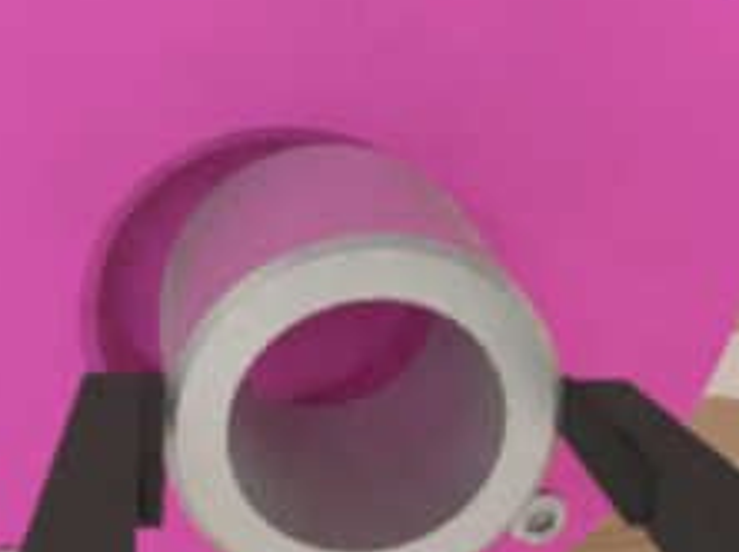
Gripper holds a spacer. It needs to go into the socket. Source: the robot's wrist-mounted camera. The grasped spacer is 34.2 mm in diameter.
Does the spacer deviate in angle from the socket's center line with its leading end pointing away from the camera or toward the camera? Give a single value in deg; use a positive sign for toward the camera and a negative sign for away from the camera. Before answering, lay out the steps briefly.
If it were straight, the spacer would be seen about 22° from end-on
It's seen about 21° from end-on
Its rear end leans 22 - 21 = 1° toward the camera, so its leading end points away from the camera
Final answer: -1
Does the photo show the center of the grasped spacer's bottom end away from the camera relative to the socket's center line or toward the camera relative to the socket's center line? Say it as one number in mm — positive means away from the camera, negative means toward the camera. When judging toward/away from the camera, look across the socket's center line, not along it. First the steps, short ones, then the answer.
Leading end at (324, 303), socket at (277, 319)
Gap along the axis ≈ 3.8 mm
Pushed straight in, it lands at (321, 290)
Its miss has a component of 16.5 px toward the camera
Scale that way ≈ 8.62 px/mm
Offset = 16.5 / 8.62 = 1.9 mm
Final answer: -1.9
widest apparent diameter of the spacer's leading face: 325 px
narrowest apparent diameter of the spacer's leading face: 299 px
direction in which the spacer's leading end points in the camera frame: [0.03, -0.18, 0.98]
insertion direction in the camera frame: [0.03, -0.19, 0.98]
